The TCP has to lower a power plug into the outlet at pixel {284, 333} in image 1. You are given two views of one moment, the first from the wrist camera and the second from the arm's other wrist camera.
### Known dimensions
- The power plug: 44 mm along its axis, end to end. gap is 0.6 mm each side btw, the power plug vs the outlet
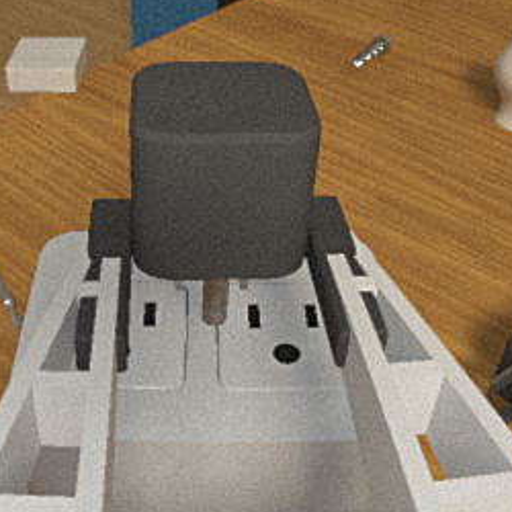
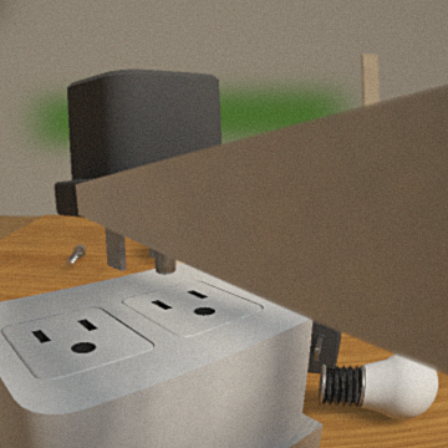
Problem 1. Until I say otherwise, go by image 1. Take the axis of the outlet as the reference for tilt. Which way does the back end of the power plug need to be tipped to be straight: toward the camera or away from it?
The back end needs to be tipped toward the camera.
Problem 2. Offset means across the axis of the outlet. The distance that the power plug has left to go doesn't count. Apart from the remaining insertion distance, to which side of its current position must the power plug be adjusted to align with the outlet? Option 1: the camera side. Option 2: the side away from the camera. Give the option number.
2
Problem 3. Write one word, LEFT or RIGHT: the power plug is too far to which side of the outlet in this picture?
LEFT
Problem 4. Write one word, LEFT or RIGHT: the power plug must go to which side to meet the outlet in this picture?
RIGHT
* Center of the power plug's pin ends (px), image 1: [212, 298]
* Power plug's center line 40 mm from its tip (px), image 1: [221, 118]
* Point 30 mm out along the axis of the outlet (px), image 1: [299, 225]
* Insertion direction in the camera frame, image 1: [0.02, 0.84, 0.55]
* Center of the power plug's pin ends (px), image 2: [150, 267]
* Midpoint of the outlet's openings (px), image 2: [190, 304]
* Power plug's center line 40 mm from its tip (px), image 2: [142, 98]
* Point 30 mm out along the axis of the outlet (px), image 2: [189, 197]
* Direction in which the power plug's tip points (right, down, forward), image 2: [0.05, 0.99, 0.10]
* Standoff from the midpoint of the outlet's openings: 1.56 cm
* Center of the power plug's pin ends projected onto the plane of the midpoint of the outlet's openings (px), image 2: [152, 326]
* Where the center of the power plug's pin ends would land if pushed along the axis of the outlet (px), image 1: [209, 351]
